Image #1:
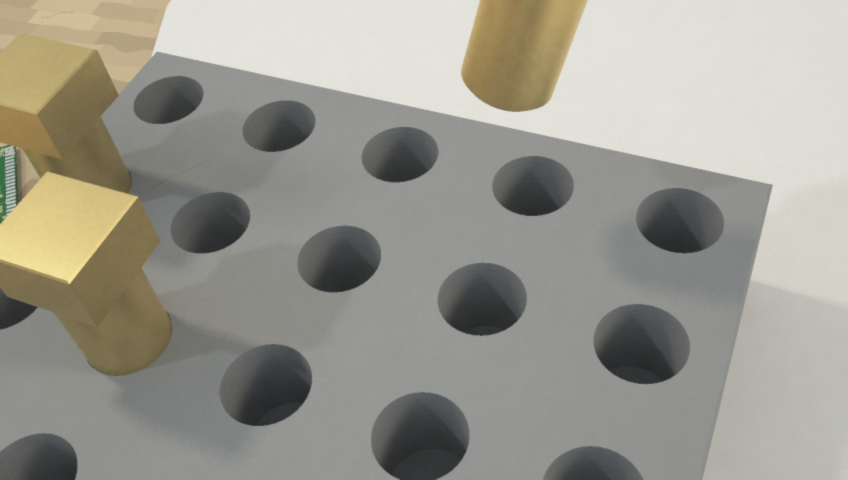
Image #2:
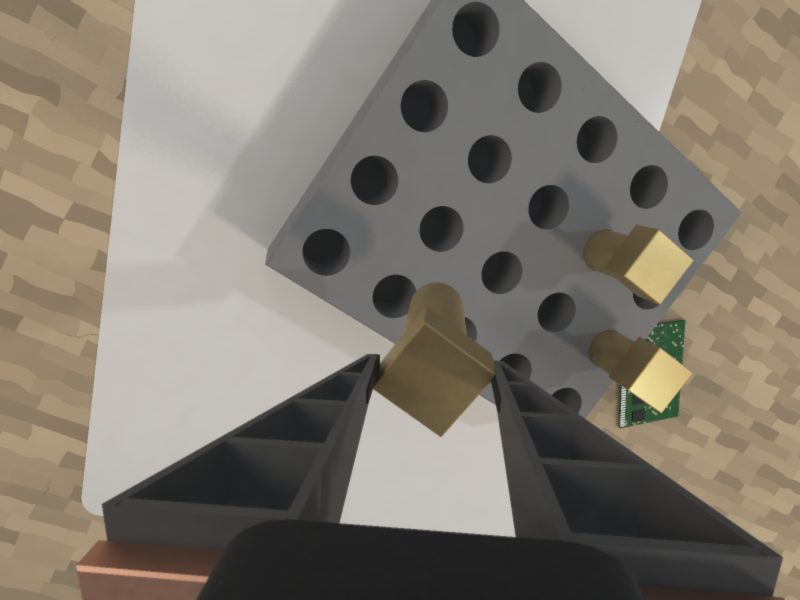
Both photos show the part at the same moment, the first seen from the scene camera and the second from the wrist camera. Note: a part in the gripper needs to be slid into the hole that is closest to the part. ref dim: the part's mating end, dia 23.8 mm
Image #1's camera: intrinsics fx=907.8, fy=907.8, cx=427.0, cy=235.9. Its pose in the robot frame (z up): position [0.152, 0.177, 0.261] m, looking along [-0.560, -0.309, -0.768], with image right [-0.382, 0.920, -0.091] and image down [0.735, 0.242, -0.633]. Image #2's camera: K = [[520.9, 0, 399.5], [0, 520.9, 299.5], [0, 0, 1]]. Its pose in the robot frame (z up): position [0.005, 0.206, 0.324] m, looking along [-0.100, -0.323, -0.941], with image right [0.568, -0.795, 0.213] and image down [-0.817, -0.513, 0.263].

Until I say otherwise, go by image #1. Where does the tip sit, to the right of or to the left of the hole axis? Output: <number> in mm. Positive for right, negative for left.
-7

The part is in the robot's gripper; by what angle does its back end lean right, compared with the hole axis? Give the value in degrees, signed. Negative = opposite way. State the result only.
16

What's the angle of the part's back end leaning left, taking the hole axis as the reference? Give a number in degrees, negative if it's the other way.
-16

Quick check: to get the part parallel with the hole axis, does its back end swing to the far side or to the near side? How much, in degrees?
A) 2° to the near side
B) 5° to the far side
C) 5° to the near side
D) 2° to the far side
C

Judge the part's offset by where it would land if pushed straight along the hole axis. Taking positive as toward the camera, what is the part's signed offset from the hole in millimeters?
+9 mm
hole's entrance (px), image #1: [532, 185]
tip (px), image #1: [505, 86]
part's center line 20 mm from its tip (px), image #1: [526, 19]
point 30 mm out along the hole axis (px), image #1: [532, 110]
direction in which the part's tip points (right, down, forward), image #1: [-0.20, 0.67, 0.71]
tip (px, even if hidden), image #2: [436, 307]
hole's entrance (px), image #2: [394, 296]
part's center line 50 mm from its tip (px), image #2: [434, 346]
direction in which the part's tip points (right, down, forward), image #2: [0.08, -0.27, 0.96]
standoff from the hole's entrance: 47 mm
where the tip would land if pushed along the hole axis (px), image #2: [411, 282]
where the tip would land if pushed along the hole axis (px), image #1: [509, 209]
